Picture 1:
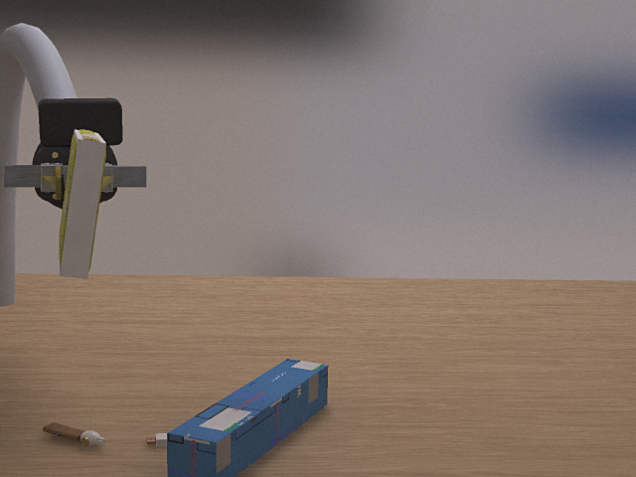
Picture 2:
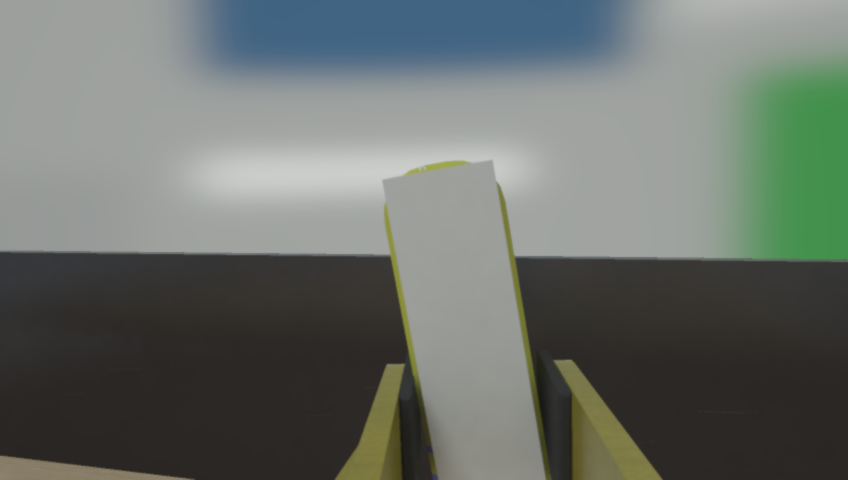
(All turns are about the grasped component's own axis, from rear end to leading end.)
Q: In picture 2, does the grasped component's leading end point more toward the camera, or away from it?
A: Away
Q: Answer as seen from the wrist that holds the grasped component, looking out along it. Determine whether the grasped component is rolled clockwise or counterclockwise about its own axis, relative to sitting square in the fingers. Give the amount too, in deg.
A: Counterclockwise, 8°
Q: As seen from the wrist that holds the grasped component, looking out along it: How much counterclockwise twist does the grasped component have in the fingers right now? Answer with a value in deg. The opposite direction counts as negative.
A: 8
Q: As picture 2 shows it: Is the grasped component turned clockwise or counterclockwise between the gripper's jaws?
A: Counterclockwise
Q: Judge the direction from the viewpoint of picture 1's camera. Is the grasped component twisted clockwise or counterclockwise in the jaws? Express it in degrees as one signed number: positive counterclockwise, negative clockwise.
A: -8
